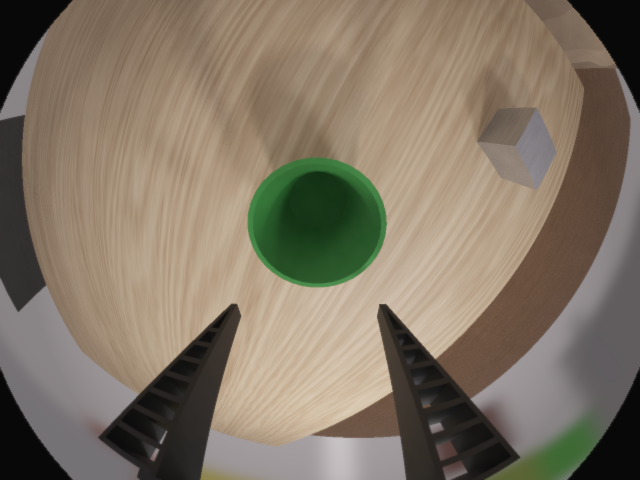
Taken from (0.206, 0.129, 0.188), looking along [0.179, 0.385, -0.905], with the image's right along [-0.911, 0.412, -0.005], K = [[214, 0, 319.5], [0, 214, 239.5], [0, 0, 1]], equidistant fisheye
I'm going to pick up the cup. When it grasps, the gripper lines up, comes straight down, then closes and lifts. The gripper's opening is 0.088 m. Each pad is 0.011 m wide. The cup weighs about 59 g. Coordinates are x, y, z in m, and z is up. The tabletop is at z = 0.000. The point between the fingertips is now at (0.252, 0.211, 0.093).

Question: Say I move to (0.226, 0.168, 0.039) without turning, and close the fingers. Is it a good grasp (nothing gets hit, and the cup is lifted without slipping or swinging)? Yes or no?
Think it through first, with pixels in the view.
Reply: Open fingertips: (258, 209) and (377, 207)
Their height above the table: 0.039 m
Way in: clear.
The fingers overlap it by 0.034 m from their tips.
Width at the pads: 0.082 m
Once gripped, the pads press on it head-on.
Weight: about 59 g
Center of mass: (317, 210), 0.004 m horizontally from the middle of where it's gripped
The pads can hold that.
Answer: Yes

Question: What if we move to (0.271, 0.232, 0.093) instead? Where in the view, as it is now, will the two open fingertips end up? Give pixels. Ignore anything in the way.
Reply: (237, 335) and (359, 338)

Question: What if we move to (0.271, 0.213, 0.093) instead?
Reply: (220, 317) and (350, 321)

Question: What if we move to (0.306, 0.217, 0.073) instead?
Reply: (204, 312) and (306, 319)

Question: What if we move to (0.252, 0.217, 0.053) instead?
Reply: (258, 281) and (369, 280)

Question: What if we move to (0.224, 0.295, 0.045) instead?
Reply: (328, 326) and (413, 320)

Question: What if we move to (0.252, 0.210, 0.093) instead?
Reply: (238, 309) and (377, 309)

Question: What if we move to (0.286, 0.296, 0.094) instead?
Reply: (267, 380) and (364, 380)

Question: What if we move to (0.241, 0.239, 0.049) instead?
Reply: (284, 294) and (387, 291)
